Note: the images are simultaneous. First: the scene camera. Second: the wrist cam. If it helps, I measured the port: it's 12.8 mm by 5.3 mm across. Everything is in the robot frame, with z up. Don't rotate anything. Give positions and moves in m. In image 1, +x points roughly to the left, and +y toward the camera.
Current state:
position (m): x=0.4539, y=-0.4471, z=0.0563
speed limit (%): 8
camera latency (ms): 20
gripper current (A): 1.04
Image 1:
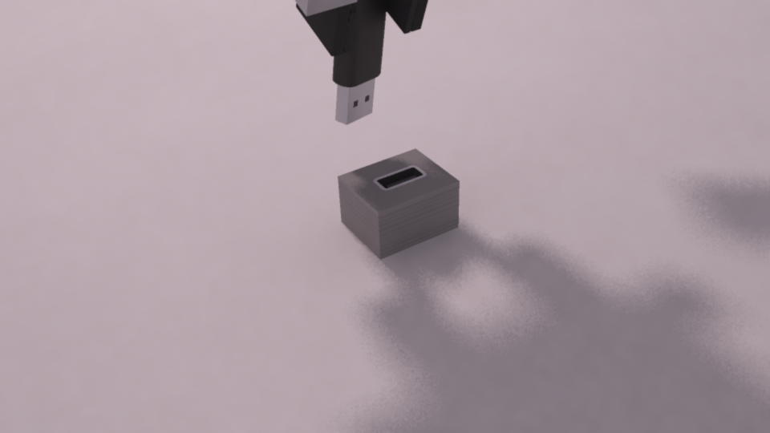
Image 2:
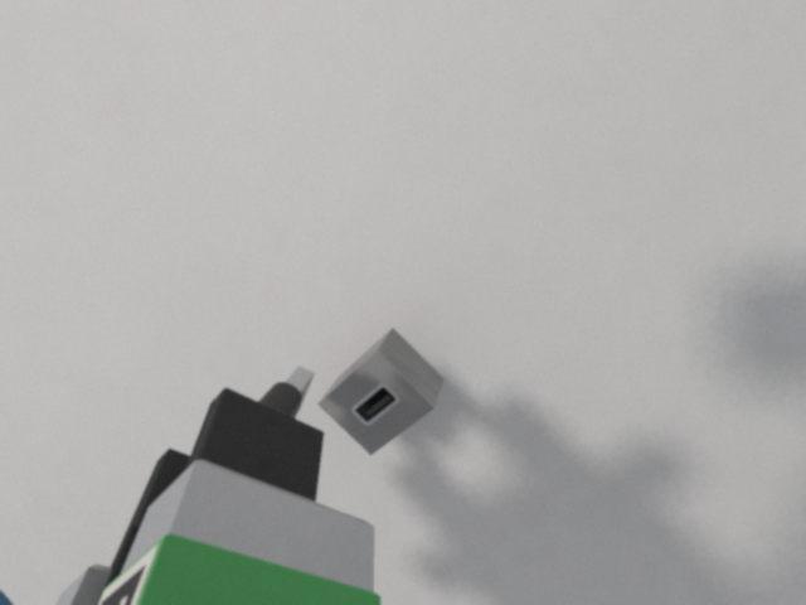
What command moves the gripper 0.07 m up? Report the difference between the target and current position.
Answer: x=0.0000, y=0.0000, z=0.0700
